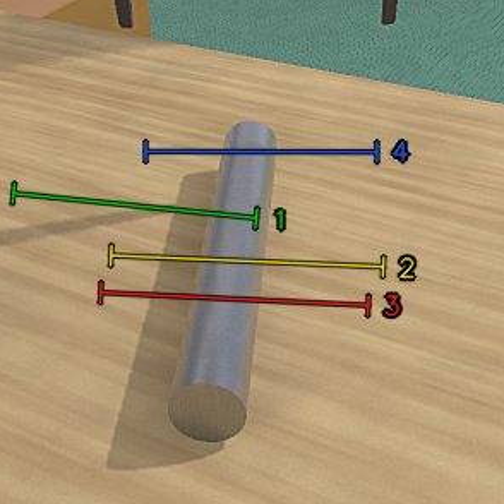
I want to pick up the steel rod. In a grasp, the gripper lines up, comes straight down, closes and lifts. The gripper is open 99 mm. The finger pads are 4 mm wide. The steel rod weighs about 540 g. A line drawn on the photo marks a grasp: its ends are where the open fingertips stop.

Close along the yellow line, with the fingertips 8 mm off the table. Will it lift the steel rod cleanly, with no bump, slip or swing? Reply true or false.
true
